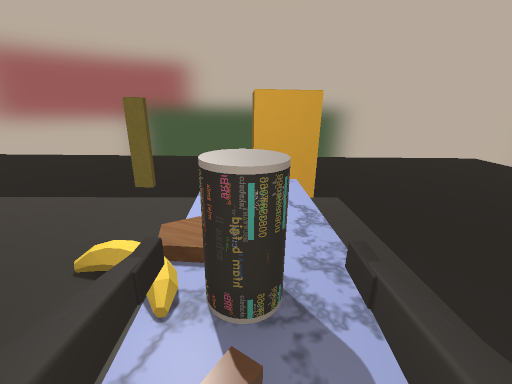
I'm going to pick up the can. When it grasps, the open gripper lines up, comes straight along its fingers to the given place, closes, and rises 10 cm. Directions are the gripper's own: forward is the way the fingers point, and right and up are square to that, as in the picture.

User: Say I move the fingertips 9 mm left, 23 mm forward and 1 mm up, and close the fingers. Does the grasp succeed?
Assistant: No.

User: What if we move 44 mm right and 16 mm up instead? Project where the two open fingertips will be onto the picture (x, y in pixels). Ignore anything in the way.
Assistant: [239, 226] and [429, 230]

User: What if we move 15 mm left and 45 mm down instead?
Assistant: [146, 312] and [312, 315]

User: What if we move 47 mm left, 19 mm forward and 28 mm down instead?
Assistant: [109, 270] and [263, 273]

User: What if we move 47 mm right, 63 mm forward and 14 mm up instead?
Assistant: [249, 192] and [381, 195]
